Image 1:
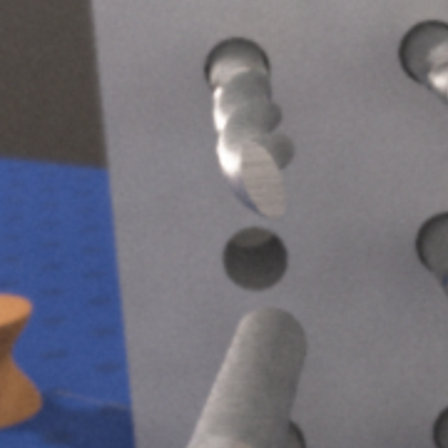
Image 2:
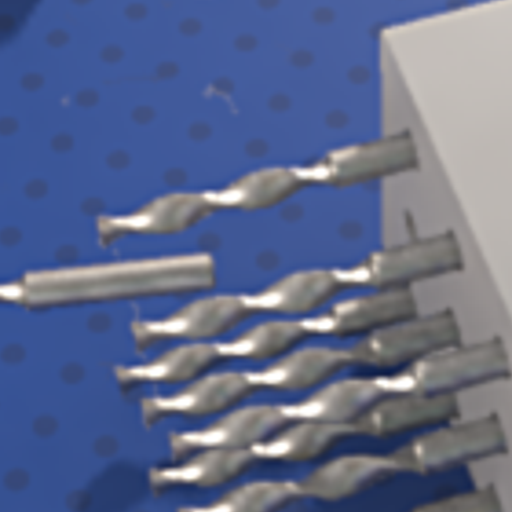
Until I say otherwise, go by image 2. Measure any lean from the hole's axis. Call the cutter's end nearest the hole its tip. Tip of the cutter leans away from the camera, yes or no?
No
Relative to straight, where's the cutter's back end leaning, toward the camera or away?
It's leaning away from the camera.
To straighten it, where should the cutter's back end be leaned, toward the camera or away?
It should be leaned toward the camera.
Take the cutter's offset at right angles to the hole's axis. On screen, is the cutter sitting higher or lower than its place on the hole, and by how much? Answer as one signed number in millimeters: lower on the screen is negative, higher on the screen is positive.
+2.2 mm
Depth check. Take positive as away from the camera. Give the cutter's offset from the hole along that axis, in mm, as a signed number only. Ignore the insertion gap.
-3.2
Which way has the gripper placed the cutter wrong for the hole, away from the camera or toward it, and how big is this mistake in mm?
Toward the camera, 3.2 mm.
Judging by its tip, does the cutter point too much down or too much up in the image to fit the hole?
down
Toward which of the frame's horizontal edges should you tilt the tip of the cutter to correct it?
Toward the top edge
